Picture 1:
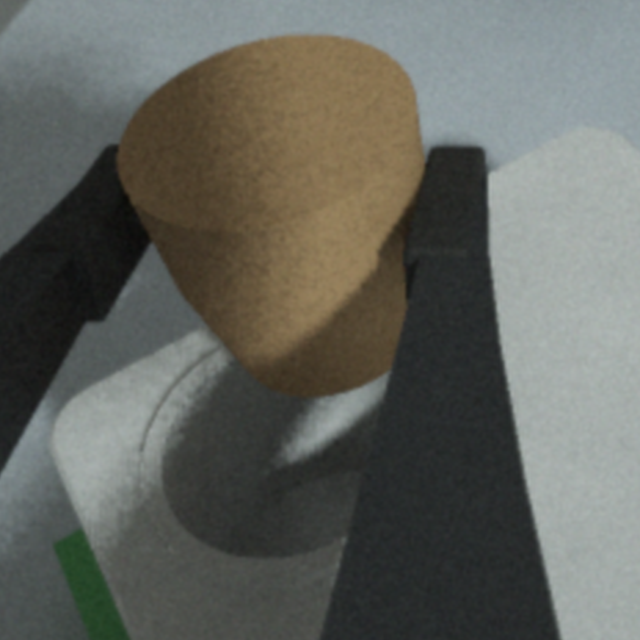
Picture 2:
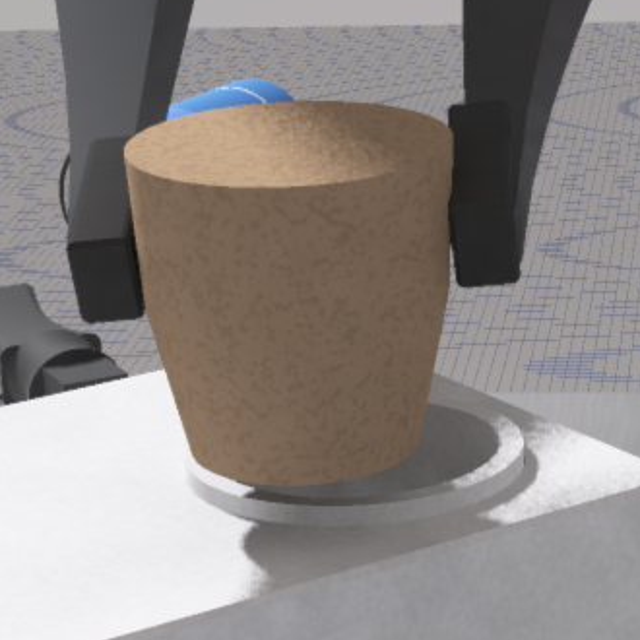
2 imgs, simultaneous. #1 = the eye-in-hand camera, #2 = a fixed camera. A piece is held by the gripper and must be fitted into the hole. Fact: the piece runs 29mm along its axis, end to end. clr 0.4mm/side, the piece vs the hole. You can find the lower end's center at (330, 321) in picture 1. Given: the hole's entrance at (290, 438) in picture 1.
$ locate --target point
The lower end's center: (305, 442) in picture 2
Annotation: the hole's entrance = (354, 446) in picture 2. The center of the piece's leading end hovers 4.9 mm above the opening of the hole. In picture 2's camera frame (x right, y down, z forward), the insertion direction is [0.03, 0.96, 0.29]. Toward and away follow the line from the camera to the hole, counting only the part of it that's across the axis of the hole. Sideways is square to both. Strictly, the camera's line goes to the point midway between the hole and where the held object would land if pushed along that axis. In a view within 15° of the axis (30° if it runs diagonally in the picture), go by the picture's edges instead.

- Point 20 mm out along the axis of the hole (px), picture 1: (242, 322)
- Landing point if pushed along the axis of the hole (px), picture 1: (339, 347)
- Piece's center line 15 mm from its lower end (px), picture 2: (297, 291)
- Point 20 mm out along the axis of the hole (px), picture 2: (345, 251)
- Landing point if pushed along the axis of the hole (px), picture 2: (308, 490)
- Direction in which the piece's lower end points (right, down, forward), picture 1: [0.13, 0.74, 0.66]

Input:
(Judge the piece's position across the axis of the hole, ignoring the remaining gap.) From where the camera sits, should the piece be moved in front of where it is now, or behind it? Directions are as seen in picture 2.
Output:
behind

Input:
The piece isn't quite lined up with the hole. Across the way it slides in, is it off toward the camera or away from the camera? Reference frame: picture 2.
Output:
toward

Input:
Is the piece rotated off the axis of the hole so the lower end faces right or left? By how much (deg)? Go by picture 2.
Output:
0°

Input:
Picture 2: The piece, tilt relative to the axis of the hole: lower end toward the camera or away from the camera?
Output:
Away

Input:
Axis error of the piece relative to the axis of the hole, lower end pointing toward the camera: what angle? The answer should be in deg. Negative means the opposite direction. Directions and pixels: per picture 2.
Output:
-2
